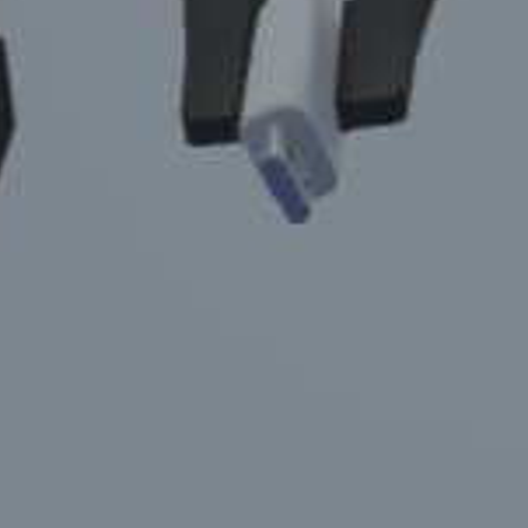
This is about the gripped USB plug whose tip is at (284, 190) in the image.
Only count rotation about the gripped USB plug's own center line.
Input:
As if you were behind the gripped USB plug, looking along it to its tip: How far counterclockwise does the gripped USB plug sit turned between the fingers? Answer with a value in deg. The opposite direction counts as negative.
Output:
-17
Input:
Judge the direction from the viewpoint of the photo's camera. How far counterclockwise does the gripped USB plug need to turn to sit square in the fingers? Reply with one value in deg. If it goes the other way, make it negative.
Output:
-17
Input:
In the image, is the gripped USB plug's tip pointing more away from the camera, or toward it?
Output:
Toward
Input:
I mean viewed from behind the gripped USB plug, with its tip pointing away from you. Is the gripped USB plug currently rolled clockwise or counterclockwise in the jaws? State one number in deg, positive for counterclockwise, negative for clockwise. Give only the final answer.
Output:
-17
